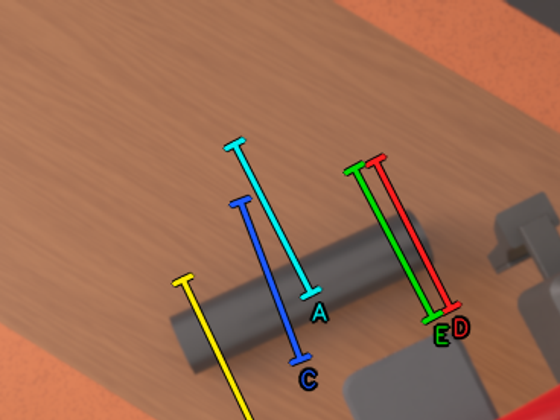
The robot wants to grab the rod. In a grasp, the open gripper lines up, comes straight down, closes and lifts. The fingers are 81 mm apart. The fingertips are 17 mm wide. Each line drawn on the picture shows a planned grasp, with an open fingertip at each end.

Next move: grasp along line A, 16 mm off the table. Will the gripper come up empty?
Yes.
